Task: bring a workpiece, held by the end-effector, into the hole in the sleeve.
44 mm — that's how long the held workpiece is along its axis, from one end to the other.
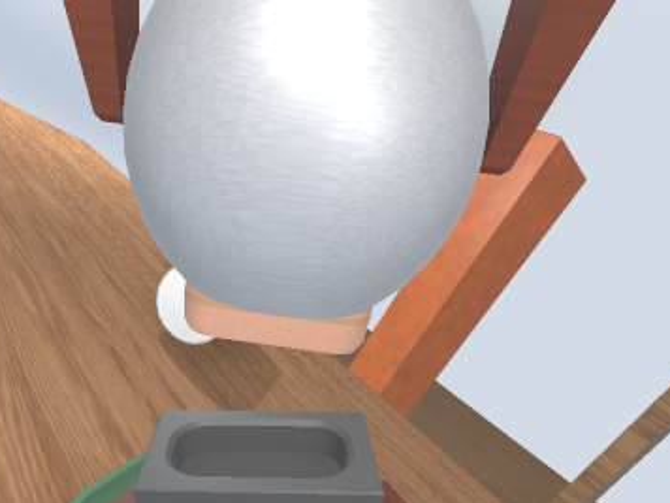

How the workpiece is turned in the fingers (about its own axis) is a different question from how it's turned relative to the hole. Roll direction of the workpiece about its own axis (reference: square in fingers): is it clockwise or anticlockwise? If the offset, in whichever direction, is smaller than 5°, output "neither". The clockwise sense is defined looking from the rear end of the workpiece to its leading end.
neither
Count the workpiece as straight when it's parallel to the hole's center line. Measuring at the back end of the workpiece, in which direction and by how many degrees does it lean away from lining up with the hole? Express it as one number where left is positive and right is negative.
-8°
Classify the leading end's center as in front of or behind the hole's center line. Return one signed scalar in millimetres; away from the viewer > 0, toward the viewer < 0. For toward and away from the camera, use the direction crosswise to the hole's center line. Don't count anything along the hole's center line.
2.5
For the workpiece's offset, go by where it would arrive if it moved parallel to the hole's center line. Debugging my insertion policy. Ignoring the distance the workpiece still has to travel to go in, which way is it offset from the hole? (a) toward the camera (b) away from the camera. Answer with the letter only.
b
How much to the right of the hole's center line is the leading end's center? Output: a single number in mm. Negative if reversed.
2.6
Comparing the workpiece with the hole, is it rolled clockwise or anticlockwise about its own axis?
clockwise
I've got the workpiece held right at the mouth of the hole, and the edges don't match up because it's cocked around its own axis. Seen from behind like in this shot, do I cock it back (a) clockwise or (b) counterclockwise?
b
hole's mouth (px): x=259, y=446
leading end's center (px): x=273, y=330
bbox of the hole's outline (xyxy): [170, 421, 348, 474]
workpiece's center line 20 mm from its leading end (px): x=292, y=199
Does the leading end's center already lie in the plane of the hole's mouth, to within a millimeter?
no
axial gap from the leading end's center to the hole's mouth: 22.4 mm
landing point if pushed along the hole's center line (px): x=272, y=438
